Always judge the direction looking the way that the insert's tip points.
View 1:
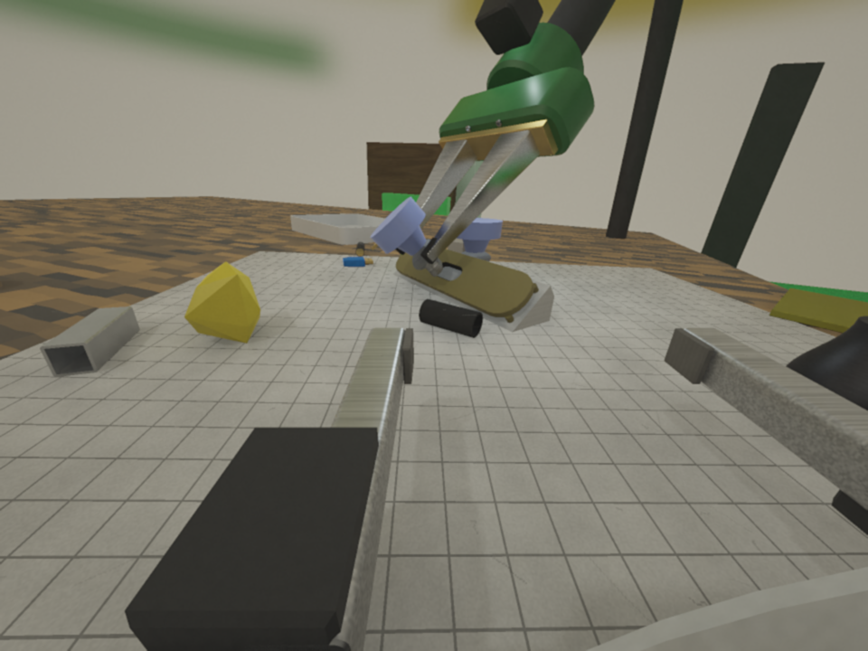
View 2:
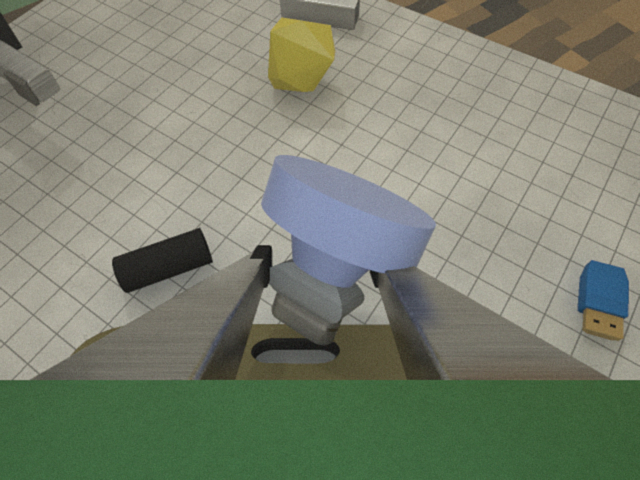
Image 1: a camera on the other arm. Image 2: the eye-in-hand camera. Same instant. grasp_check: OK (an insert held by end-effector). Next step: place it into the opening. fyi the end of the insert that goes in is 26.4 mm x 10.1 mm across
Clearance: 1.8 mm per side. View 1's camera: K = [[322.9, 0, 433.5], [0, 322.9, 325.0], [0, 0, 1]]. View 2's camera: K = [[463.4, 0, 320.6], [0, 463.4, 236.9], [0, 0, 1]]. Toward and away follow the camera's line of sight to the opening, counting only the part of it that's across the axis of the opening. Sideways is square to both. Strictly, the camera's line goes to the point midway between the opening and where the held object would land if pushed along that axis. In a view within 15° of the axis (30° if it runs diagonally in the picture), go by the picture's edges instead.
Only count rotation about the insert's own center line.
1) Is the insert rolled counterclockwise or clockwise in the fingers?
Clockwise

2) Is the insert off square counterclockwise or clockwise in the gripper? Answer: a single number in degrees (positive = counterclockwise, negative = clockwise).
-30

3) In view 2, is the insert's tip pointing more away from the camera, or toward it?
Away
